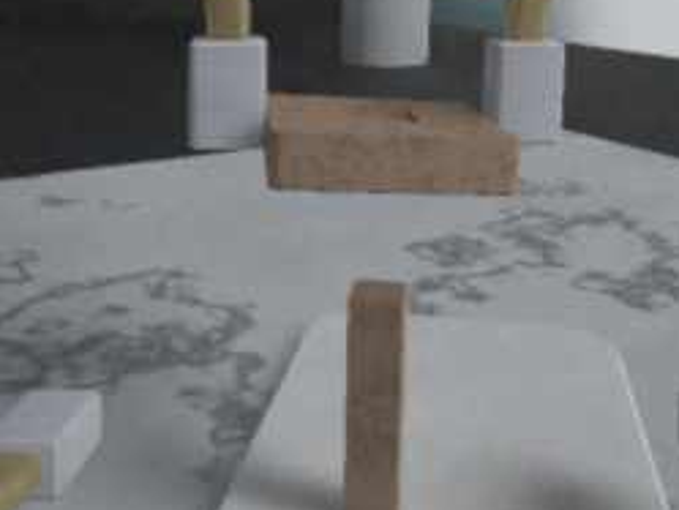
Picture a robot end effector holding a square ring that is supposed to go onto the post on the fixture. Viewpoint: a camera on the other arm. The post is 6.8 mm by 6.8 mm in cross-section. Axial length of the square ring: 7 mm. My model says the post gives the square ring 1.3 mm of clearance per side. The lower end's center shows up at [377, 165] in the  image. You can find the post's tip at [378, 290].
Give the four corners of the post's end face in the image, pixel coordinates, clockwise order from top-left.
[356, 278], [408, 282], [402, 303], [347, 299]
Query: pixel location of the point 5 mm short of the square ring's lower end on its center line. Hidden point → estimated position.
[379, 129]
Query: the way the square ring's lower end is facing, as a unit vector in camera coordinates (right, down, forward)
[-0.07, 0.99, 0.08]
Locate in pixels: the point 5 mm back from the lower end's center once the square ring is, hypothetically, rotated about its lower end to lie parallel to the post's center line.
[378, 130]
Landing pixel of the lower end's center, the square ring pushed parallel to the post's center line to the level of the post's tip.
[375, 254]
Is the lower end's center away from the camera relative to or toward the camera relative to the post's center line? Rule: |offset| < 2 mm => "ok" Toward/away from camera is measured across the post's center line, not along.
away
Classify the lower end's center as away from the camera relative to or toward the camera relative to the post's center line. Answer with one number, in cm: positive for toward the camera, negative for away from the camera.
-1.3
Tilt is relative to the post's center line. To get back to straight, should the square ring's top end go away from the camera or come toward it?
Toward
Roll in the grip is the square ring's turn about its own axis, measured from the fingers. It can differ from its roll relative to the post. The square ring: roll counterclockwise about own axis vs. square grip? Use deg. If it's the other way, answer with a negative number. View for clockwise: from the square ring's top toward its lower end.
0
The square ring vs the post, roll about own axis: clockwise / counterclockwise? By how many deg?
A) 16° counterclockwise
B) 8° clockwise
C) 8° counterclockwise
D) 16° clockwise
A
